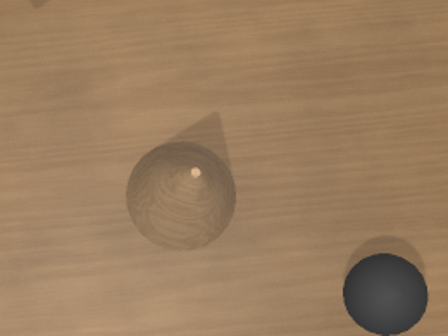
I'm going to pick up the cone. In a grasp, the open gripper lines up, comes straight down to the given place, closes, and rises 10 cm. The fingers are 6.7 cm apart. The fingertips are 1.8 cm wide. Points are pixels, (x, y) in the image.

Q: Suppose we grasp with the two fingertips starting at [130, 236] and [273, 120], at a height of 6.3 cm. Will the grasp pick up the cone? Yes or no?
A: Yes
